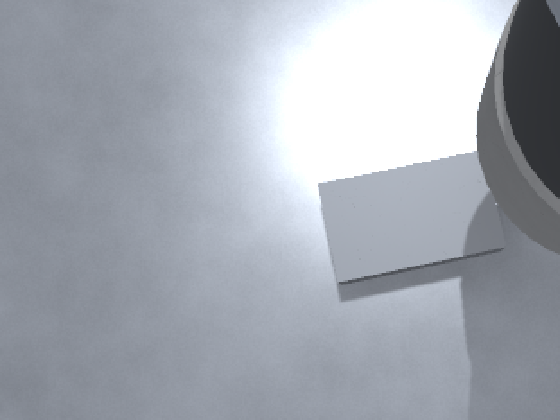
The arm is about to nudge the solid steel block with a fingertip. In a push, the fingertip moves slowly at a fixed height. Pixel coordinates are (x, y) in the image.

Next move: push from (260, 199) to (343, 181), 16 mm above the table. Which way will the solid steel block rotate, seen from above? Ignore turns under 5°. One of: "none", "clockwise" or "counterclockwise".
clockwise
